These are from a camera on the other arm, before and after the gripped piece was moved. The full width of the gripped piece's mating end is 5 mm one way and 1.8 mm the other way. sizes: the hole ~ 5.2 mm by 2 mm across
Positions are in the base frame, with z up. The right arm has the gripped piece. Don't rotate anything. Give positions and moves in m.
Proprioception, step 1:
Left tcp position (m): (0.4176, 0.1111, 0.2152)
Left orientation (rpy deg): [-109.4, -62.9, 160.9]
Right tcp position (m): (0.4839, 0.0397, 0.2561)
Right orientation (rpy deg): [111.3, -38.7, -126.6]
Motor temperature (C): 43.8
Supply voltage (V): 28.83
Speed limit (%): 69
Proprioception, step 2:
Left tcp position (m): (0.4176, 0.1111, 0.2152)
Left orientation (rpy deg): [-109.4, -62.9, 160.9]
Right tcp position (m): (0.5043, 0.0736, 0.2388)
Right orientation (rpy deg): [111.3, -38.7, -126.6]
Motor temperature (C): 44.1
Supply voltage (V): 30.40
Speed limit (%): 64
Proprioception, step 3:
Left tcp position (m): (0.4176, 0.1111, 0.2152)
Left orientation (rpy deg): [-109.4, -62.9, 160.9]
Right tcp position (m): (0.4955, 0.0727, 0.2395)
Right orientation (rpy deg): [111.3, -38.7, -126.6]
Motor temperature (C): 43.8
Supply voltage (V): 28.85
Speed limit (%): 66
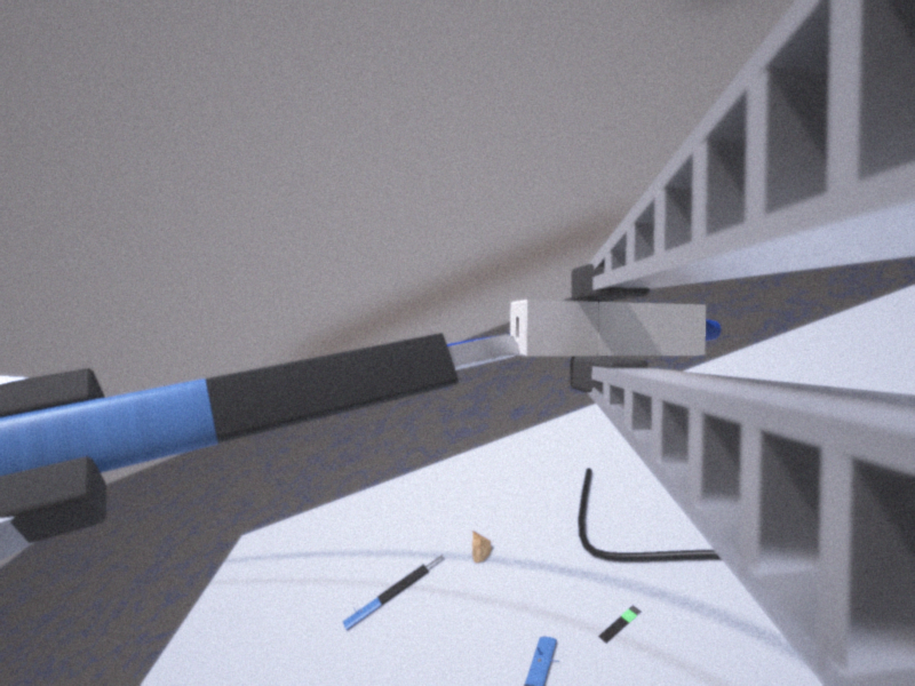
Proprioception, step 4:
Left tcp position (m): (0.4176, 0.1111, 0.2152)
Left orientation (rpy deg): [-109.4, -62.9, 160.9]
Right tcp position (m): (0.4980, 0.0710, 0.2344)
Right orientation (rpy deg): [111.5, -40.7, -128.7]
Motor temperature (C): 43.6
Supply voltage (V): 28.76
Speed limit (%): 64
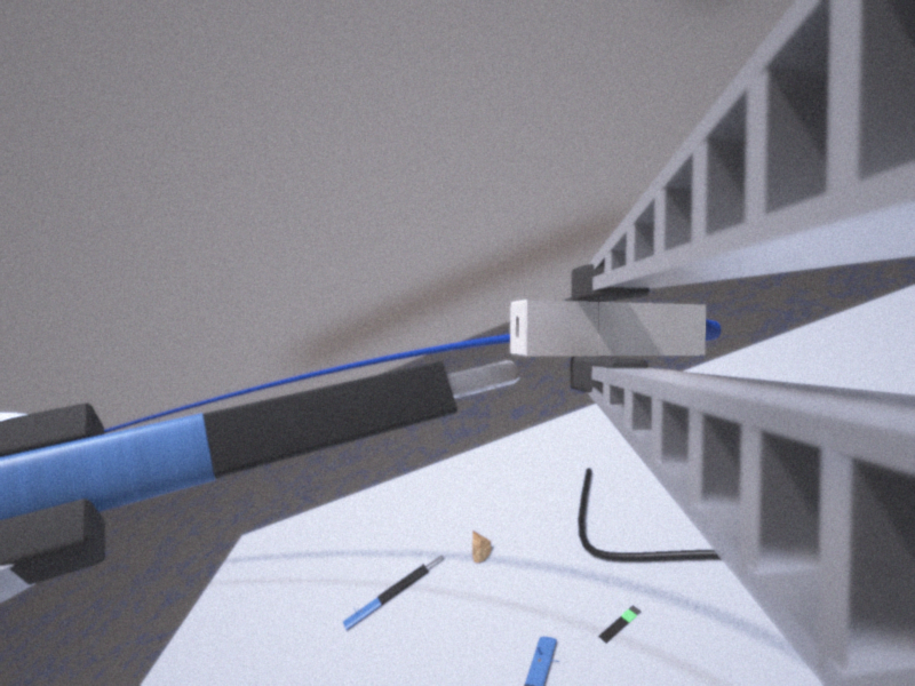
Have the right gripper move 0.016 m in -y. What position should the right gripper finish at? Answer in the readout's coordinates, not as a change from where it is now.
(0.4980, 0.0550, 0.2344)
